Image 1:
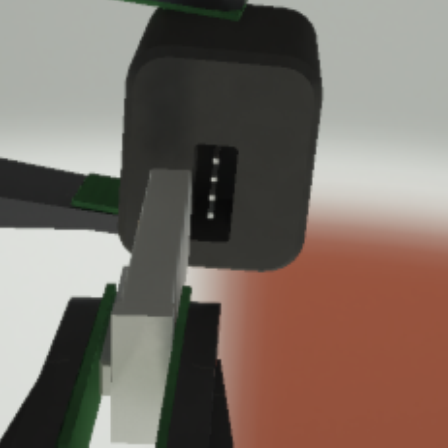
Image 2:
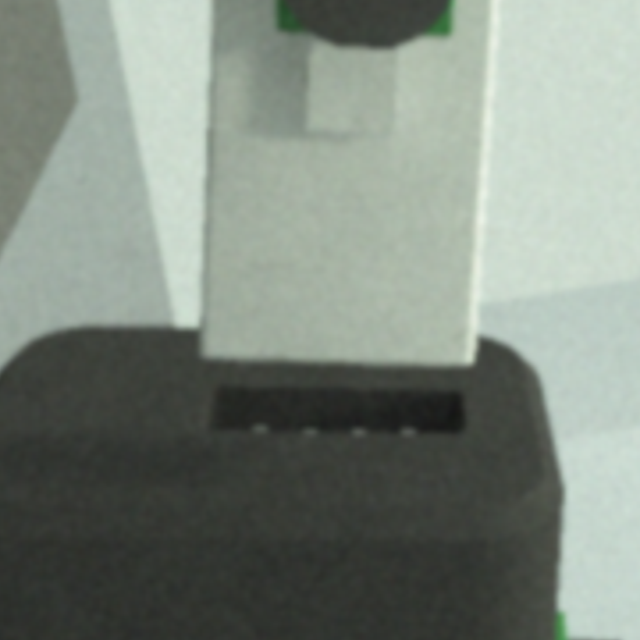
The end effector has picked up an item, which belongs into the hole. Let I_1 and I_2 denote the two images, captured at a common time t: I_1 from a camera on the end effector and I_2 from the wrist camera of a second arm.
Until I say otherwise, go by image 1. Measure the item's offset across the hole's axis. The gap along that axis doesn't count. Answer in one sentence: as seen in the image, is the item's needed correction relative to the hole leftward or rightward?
Its needed correction is rightward.

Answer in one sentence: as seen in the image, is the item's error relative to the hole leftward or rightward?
Its error is leftward.

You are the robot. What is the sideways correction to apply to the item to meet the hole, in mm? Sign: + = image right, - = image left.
+5.2 mm

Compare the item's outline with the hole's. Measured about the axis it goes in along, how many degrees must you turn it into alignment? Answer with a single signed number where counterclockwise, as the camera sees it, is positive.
-2 degrees

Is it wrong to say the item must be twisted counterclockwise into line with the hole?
Yes
